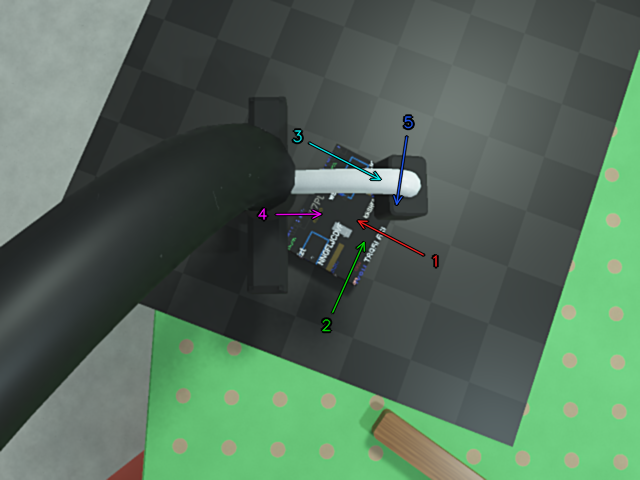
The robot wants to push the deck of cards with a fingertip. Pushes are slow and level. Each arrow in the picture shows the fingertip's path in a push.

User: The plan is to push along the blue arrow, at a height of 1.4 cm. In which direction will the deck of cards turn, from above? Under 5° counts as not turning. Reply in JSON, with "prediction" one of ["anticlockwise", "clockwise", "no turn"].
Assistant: {"prediction": "clockwise"}
